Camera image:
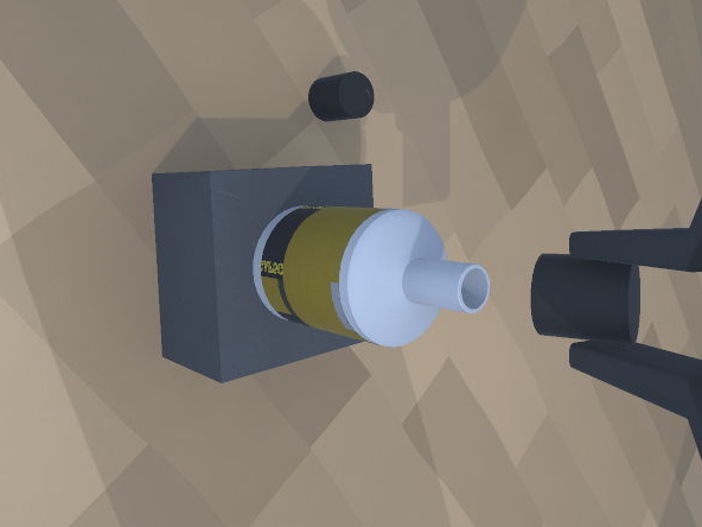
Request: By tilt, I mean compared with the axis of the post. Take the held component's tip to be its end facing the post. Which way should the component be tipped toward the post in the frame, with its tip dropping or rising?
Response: rising
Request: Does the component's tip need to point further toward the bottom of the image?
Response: No
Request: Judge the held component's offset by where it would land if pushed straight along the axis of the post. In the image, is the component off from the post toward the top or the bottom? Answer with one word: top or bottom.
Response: top
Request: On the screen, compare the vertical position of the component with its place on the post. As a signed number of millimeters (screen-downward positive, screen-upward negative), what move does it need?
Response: +0.9 mm
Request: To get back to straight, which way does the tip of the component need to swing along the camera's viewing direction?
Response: Away from the camera
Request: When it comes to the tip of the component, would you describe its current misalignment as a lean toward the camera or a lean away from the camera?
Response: Toward
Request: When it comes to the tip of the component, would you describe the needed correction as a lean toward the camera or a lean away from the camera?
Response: Away
